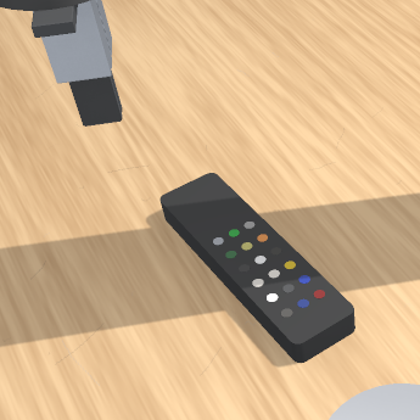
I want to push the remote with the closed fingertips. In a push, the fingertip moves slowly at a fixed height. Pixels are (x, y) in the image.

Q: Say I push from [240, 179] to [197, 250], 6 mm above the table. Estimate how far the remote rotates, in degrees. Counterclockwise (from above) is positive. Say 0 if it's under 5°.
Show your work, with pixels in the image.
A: In the image, it goes mostly down.
The center of mass is at [252, 259].
The push's line passes left of the center of mass.
Pushing down, left of the center of mass, turns it counterclockwise.
Answer: 34
